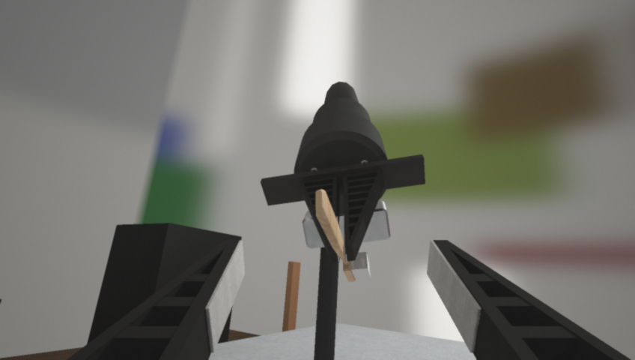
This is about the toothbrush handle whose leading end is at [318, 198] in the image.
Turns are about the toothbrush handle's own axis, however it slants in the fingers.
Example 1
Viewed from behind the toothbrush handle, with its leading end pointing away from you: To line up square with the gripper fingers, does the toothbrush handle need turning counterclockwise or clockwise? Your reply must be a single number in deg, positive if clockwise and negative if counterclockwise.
2
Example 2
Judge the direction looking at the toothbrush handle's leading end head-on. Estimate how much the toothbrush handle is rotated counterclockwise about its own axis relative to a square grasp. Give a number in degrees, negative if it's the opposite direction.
-2
